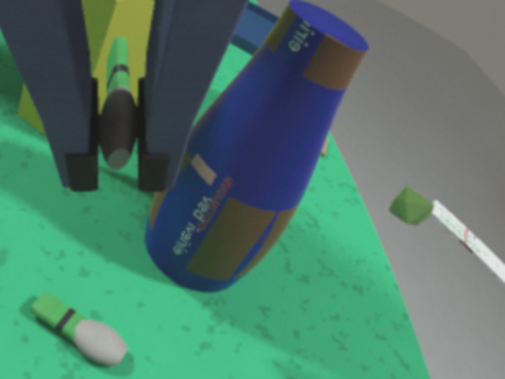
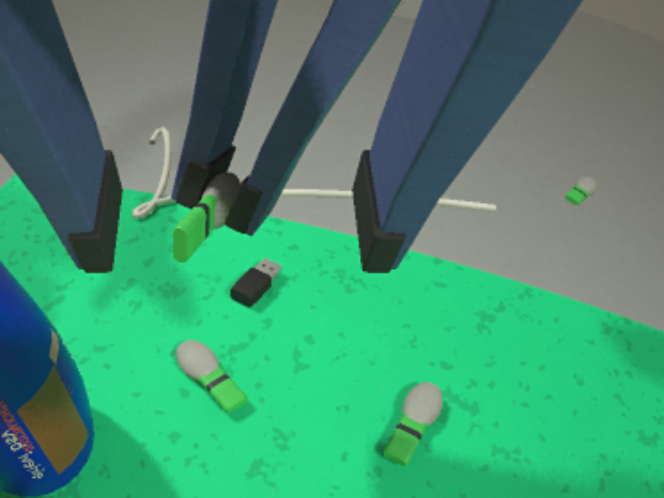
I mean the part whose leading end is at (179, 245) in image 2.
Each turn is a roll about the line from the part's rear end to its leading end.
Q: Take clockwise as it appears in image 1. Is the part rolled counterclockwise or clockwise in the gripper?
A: clockwise
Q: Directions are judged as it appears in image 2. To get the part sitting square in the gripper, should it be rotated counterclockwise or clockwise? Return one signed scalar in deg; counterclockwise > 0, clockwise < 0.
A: -15
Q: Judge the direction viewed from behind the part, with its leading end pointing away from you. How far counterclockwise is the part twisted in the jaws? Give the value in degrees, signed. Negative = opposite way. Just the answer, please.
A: -15
